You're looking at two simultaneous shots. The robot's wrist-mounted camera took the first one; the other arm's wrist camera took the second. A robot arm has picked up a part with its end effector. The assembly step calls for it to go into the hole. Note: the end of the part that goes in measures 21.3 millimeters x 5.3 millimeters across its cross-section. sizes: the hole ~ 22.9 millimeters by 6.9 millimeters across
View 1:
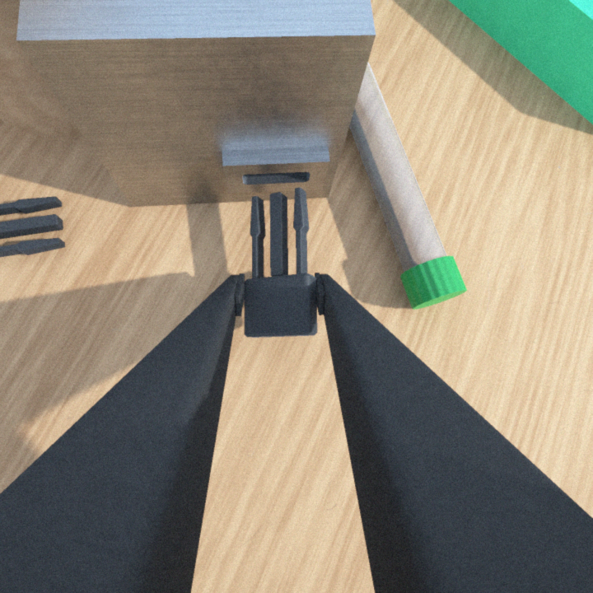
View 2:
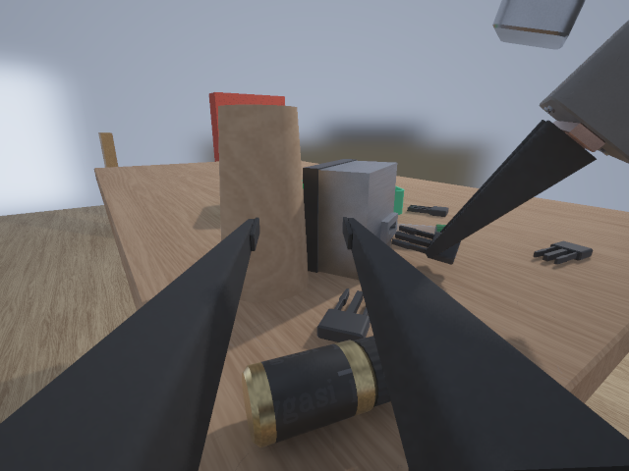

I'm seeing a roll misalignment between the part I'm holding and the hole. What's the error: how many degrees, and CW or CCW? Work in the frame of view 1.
29° CCW

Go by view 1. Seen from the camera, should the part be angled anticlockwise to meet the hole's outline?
No

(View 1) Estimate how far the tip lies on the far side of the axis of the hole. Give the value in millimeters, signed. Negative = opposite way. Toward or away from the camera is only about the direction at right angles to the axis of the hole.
5.7

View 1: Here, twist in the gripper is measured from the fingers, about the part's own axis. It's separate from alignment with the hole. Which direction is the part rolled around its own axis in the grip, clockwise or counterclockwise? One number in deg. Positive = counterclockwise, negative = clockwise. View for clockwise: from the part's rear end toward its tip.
27

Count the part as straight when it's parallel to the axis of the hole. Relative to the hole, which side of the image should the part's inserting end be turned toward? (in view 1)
Left

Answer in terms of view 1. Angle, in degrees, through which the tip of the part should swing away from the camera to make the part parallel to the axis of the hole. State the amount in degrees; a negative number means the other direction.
6

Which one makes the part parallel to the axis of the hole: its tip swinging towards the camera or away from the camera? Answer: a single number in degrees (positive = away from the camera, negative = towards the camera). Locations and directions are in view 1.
6

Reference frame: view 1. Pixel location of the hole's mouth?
[276, 178]

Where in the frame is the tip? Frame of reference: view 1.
[278, 194]

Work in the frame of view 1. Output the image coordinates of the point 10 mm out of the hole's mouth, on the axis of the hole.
[278, 205]

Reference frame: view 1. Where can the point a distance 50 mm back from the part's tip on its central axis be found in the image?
[280, 336]

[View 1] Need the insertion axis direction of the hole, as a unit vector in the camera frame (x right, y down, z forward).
[-0.08, -0.97, 0.24]

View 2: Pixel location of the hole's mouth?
[392, 227]

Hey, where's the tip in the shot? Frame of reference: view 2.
[395, 234]

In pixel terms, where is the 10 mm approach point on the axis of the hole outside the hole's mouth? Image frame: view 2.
[404, 229]

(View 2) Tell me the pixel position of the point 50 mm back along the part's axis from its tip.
[457, 251]

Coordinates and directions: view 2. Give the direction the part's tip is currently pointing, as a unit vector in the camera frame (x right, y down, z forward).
[-0.86, -0.27, 0.44]

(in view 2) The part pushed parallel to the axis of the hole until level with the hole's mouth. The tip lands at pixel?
[392, 233]

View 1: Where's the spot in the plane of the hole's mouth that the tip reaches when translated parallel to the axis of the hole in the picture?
[278, 186]

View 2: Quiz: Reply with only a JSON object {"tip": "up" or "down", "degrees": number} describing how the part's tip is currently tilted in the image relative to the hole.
{"tip": "up", "degrees": 7}

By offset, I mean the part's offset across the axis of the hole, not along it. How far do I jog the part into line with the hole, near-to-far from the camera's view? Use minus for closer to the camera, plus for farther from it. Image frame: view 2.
-2.3 mm

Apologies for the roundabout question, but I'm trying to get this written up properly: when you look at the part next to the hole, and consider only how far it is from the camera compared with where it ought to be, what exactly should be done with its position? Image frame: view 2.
Move it closer to the camera

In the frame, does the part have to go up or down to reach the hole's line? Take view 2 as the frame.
It has to go up in the frame.
